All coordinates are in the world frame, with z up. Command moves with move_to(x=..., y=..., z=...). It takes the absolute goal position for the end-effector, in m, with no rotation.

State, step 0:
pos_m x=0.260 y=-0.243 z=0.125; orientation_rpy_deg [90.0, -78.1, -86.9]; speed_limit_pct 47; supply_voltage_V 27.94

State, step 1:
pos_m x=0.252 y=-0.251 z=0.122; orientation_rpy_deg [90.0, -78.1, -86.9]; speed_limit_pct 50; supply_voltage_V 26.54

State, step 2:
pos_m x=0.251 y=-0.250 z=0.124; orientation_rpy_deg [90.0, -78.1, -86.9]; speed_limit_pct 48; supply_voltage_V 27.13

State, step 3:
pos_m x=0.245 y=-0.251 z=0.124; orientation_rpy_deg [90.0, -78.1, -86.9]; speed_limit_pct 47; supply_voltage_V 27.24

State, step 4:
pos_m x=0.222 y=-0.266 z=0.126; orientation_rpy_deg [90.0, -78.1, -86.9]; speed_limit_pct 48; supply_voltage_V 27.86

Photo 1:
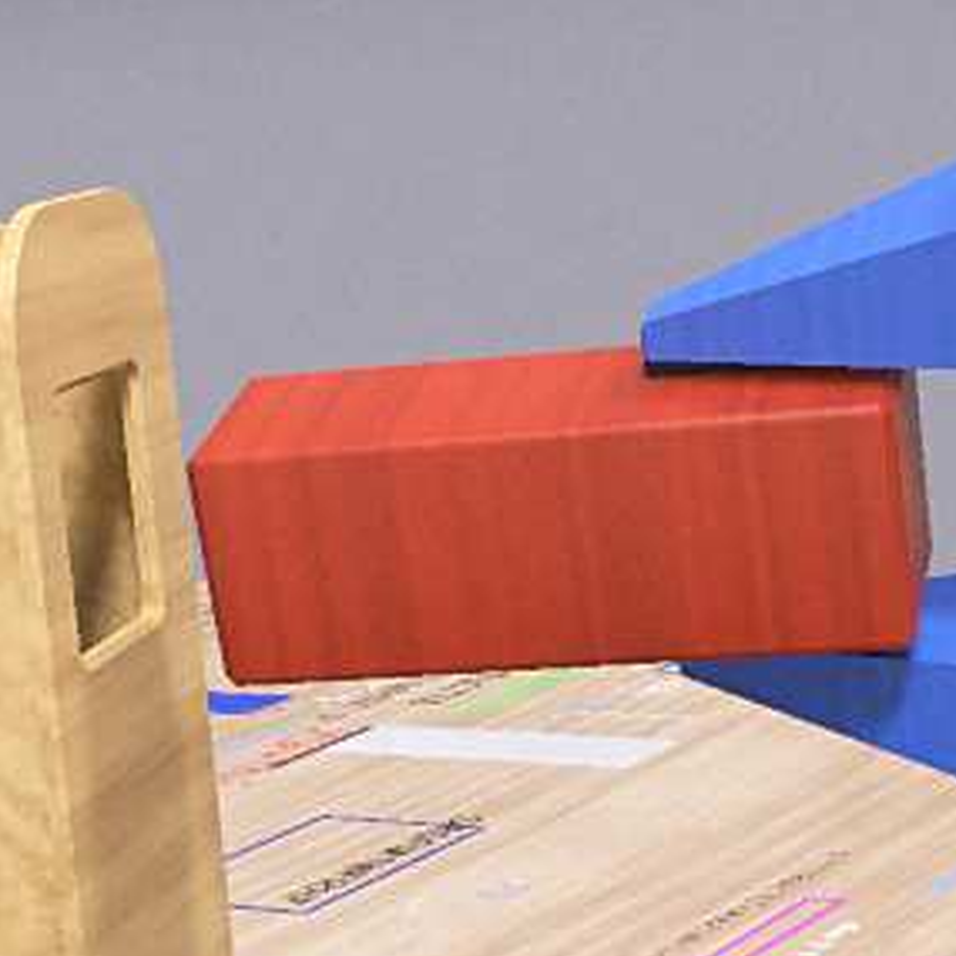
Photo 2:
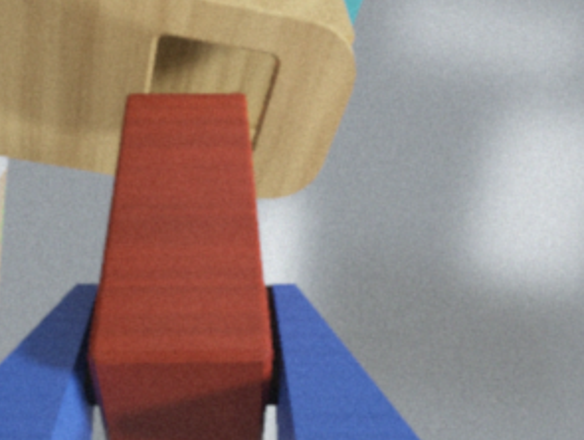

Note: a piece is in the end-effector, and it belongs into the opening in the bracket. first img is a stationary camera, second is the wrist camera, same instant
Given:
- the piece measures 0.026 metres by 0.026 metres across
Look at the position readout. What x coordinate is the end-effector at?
0.222 m

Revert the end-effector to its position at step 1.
move_to(x=0.252, y=-0.251, z=0.122)
